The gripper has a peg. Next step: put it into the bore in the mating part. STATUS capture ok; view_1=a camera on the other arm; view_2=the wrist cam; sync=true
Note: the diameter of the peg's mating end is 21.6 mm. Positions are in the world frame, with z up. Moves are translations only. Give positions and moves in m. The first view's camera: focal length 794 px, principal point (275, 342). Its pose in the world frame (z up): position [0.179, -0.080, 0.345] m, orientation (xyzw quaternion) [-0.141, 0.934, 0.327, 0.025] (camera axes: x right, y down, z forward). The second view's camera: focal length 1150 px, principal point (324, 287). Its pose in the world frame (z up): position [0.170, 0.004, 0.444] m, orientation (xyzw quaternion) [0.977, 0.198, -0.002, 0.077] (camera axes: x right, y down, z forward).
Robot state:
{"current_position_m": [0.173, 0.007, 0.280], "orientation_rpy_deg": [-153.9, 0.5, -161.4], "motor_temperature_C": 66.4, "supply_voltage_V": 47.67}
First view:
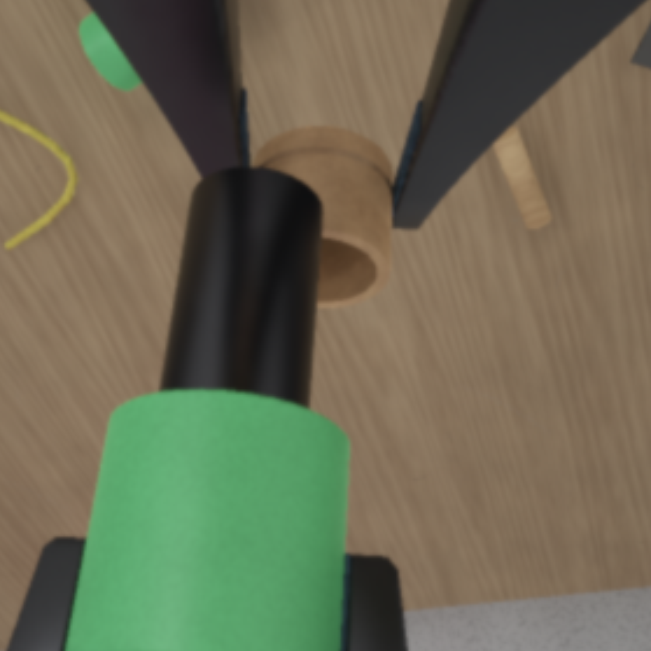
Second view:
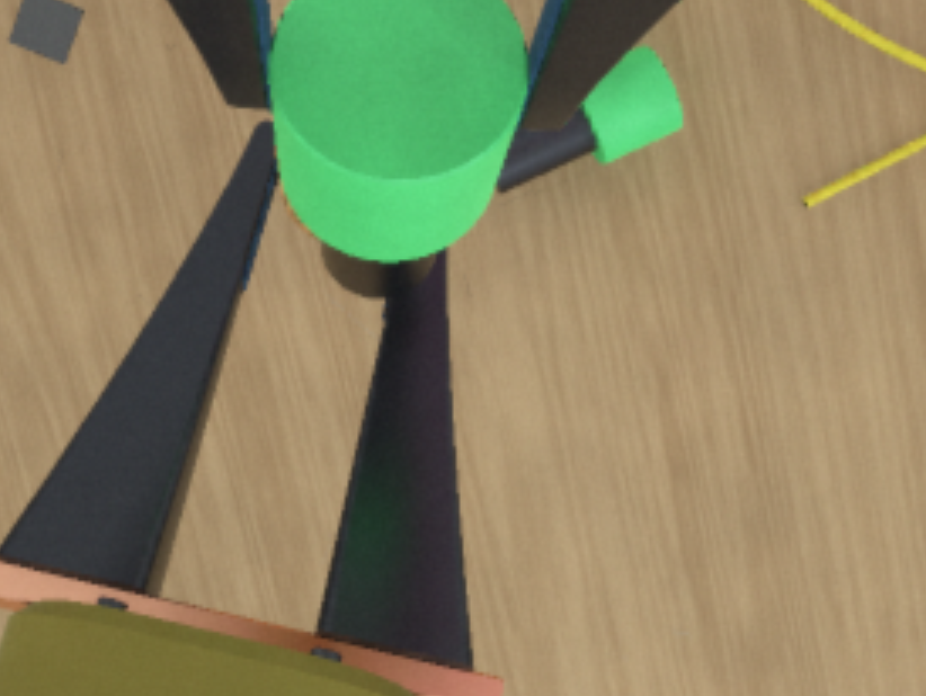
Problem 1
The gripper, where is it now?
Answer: [0.173, 0.007, 0.280]
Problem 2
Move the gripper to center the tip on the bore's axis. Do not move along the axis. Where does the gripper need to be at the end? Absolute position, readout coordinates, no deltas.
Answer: [0.160, 0.023, 0.271]
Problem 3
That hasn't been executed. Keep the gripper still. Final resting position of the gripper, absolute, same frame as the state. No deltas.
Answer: [0.173, 0.007, 0.280]
